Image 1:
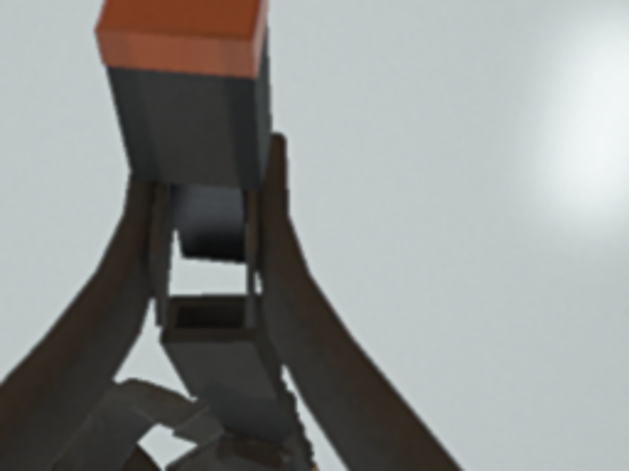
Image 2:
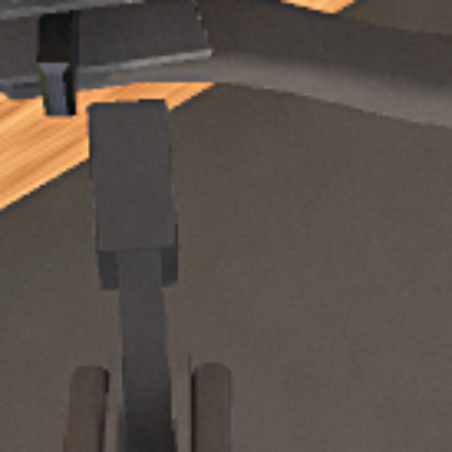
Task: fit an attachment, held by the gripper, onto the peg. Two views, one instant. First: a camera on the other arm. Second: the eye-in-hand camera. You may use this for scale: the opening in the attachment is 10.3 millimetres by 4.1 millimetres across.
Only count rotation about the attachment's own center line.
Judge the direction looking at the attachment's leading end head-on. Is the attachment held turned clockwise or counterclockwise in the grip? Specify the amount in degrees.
Counterclockwise, 3°
